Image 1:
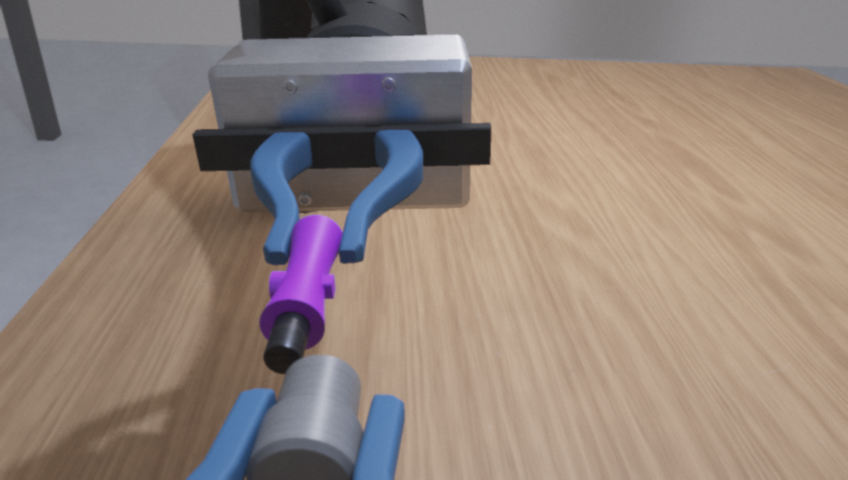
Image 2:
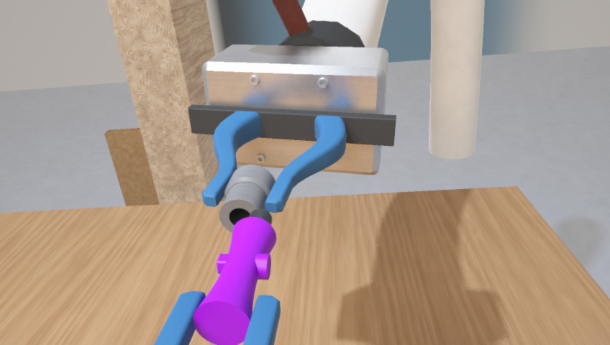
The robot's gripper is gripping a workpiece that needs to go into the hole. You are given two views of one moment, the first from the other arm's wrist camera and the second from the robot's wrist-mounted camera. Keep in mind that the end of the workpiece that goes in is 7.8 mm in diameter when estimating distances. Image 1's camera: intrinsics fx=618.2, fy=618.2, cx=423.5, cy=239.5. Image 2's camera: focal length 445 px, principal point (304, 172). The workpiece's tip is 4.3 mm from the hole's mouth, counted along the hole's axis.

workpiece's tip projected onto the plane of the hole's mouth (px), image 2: (263, 211)
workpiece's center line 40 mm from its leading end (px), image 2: (230, 300)
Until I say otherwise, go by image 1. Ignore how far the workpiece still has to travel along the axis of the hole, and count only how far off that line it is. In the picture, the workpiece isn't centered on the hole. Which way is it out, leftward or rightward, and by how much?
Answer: Leftward, 8.8 mm
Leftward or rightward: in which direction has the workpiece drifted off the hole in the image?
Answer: Leftward
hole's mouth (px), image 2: (240, 217)
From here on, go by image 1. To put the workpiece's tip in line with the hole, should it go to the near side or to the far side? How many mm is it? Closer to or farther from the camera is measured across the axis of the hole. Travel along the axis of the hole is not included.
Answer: far side, 0.5 mm
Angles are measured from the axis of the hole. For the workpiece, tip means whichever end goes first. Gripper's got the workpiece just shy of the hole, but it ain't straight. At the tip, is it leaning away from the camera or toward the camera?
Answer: Away
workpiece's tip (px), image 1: (282, 360)
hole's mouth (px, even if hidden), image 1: (322, 386)
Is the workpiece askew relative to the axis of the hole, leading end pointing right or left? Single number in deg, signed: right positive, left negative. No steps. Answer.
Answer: 1
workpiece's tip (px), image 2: (261, 218)
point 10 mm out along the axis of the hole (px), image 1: (329, 354)
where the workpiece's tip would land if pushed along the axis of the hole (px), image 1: (278, 374)
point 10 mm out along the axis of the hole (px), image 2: (233, 235)
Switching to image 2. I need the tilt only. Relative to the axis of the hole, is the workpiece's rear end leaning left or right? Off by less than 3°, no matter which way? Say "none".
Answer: none
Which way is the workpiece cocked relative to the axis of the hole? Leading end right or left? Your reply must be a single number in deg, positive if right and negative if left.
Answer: 1
